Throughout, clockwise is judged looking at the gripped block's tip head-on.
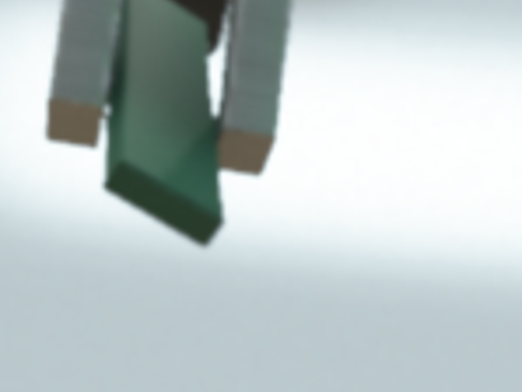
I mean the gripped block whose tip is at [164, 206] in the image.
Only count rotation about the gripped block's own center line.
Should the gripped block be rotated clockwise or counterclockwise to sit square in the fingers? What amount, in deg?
counterclockwise, 24°

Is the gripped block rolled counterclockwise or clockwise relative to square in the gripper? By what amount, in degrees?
clockwise, 24°
